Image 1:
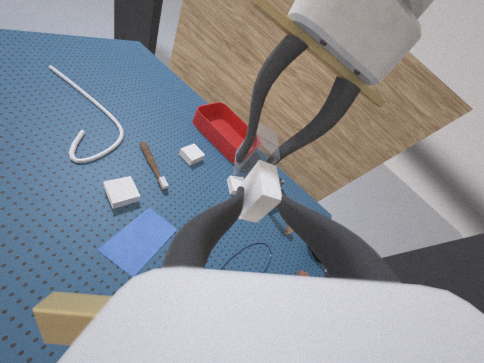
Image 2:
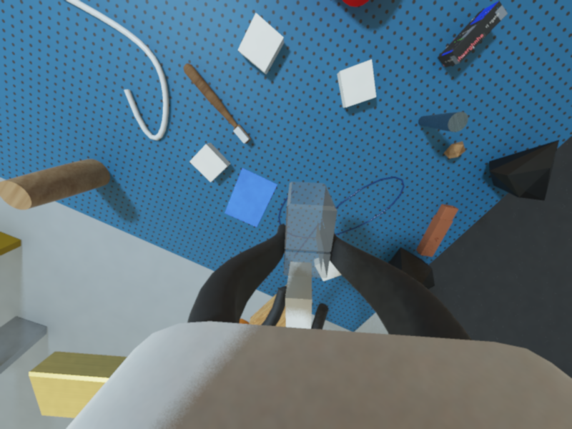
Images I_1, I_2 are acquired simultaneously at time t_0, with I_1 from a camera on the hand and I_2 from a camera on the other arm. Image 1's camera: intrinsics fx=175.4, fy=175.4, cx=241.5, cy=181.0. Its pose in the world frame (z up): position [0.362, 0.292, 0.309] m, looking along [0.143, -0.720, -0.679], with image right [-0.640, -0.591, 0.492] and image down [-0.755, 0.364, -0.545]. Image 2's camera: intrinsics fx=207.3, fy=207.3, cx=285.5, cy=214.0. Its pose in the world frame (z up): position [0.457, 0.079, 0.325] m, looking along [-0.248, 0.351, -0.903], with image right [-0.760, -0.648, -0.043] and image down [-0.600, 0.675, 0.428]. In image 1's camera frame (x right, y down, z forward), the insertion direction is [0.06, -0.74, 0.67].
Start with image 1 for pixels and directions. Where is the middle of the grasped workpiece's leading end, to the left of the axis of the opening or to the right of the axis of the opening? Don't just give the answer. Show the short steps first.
Leading end at (256, 176), opening at (254, 169)
Gap along the axis ≈ 17.6 mm
Pushed straight in, it lands at (256, 164)
Its miss has a component of 2.0 px right
Scale that way ≈ 0.96 px/mm
Offset = 2.0 / 0.96 = 2.1 mm
Final answer: Right
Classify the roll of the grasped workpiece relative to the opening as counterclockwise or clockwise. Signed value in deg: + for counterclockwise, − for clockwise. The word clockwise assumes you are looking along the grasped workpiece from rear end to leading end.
3
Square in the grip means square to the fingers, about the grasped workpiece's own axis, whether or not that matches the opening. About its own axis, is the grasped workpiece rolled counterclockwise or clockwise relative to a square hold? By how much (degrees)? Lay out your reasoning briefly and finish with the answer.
Across its leading end, its midline runs from (248, 173) to (264, 179)
Square in the fingers, that would run from (247, 176) to (266, 176)
So it's rolled about 25° clockwise
Final answer: 25° clockwise
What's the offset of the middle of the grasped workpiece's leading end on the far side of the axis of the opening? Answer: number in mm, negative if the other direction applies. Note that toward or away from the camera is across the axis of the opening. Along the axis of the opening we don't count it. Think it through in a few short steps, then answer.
Image 1: leading end at (256, 176), opening at (254, 169)
Image 2: leading end at (299, 278), opening at (303, 253)
Let g be the gap along the axis, d the offset away from image 1's camera, and s the offset to the right in image 1
s ≈ 2.0 mm
In image 1 it looks 7.3 mm out along the axis: 0.69 g + 0.72 d - 0.01 s = 7.3
In image 2 it looks 18.4 mm out along the axis: 0.82 g - 0.51 d + 0.26 s = 18.4
Solving: g = 17.6 mm, d = -6.7 mm
Final answer: -6.7
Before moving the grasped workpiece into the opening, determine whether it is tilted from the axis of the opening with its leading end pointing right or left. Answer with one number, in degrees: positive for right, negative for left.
-3
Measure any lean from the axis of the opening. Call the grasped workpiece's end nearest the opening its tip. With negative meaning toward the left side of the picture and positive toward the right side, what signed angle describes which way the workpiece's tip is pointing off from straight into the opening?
-3°
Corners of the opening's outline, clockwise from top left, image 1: (257, 151), (275, 159), (252, 183), (236, 177)
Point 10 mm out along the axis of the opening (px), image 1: (254, 175)
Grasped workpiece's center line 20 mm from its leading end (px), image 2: (299, 298)
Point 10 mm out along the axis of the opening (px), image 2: (302, 264)
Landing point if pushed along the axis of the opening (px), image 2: (301, 259)
